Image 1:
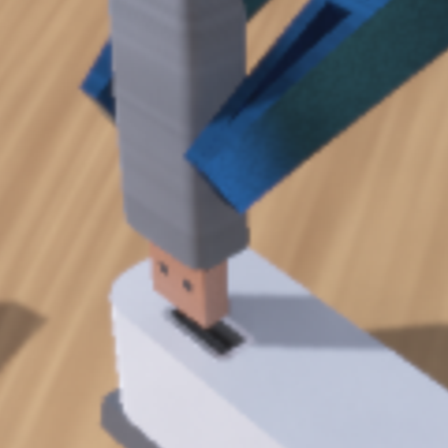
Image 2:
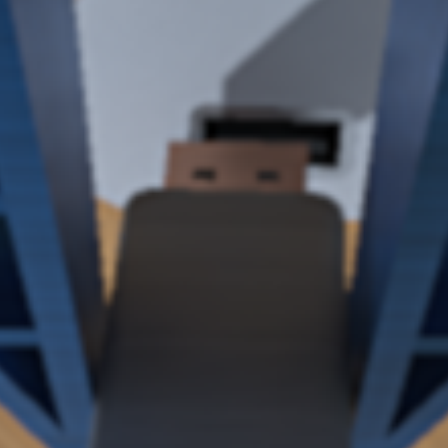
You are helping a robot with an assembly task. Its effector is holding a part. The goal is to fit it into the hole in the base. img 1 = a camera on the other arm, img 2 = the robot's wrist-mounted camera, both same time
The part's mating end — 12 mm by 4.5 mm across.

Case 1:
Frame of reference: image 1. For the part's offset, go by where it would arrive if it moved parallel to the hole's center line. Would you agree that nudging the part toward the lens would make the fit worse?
No
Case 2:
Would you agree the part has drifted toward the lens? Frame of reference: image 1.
No
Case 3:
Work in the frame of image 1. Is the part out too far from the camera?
Yes
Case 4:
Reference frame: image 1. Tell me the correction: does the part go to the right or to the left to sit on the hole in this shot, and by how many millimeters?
To the right, 2 millimeters
